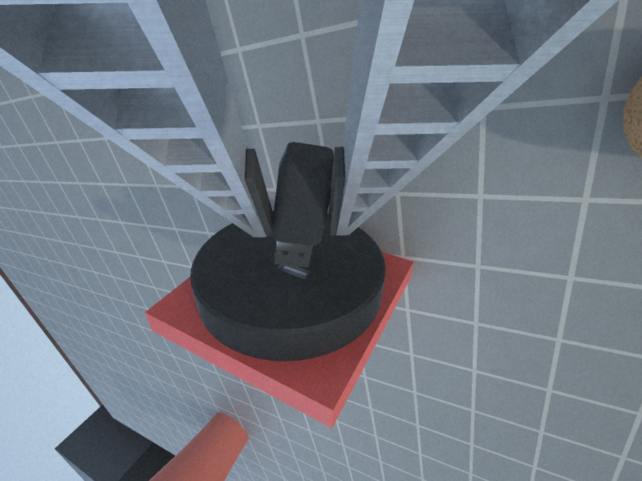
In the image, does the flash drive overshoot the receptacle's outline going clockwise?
No.
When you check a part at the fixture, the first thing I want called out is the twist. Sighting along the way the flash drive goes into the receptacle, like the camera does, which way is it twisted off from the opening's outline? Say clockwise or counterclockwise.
counterclockwise
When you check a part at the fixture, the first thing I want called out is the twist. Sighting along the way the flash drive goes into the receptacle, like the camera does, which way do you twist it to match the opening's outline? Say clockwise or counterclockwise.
clockwise
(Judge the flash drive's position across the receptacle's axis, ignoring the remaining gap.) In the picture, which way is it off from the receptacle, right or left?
left
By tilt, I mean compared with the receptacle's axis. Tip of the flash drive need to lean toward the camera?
Yes
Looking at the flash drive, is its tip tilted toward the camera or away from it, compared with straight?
away
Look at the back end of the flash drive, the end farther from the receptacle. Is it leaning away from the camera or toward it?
Toward it
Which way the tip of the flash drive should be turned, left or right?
It should be turned to the right.
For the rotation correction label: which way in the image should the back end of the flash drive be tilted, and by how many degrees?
Left, 9.2°
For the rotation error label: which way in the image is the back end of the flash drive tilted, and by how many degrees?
Right, 9.2°
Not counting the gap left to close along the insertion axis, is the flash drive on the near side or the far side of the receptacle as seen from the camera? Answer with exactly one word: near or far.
near
